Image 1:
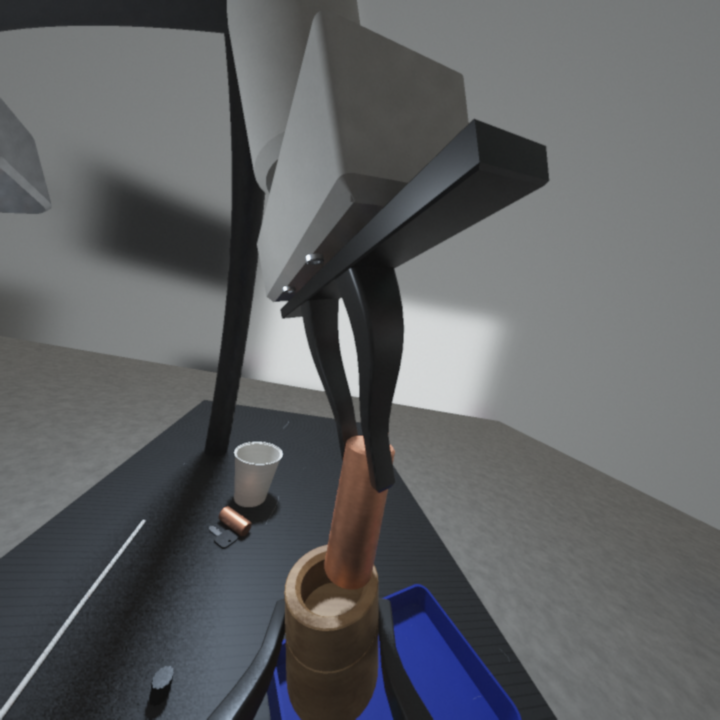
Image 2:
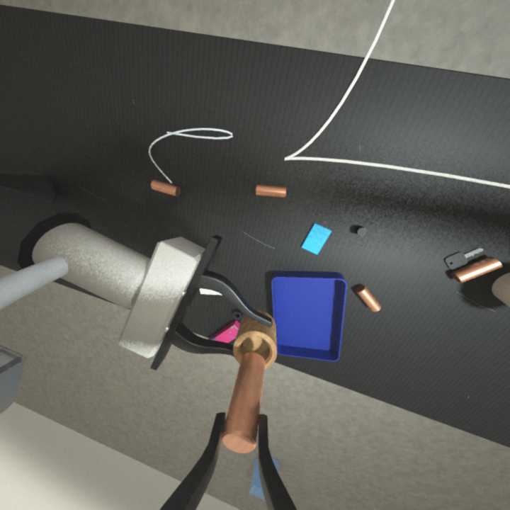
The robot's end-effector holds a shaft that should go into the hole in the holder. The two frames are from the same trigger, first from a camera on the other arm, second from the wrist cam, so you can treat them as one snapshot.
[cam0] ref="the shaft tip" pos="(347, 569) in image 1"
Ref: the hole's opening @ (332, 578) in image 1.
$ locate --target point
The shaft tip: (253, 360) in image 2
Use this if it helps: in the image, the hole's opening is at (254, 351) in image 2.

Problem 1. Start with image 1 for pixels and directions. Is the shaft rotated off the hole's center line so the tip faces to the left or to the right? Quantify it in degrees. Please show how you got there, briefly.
Tip at (347, 569)
30 mm back along its center line: (361, 494)
If it were straight, that would be at (347, 494)
The difference has a component of 14.4 px to the right
At about 2.61 px/mm, that's 14.4 / 2.61 = 5.5 mm
Its rear end leans asin(5.5 / 30) = 11° that way, so its tip points to the left
Final answer: 11 degrees left

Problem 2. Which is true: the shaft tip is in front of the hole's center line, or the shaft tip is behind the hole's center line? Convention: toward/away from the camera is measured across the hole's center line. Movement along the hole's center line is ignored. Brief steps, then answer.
Image 1: tip at (347, 569), hole at (332, 578)
Image 2: tip at (253, 360), hole at (254, 351)
Let g be the gap along the axis, d the offset away from image 1's camera, and s the offset to the right in image 1
s ≈ 5.9 mm
In image 1 it looks 2.4 mm out along the axis: 0.72 g + 0.69 d - 0.02 s = 2.4
In image 2 it looks -0.1 mm across the axis (right is positive): 0.96 d - 0.28 s = -0.1
Solving: g = 1.9 mm, d = 1.6 mm
Final answer: Behind

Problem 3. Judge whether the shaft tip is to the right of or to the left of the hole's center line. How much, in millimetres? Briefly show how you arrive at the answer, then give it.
Tip at (347, 569), hole at (332, 578)
Gap along the axis ≈ 2.0 mm
Pushed straight in, it lands at (347, 573)
Its miss has a component of 15.5 px to the right
Scale that way ≈ 2.62 px/mm
Offset = 15.5 / 2.62 = 5.9 mm
Final answer: 5.9 mm right
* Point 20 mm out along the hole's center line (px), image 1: (331, 528)
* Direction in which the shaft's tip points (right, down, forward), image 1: [-0.18, 0.98, 0.04]
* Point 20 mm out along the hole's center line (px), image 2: (251, 372)
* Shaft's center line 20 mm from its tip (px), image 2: (248, 386)
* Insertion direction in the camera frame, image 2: [0.09, -0.17, 0.98]
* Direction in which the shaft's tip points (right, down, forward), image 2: [0.15, -0.34, 0.93]
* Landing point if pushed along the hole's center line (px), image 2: (253, 358)
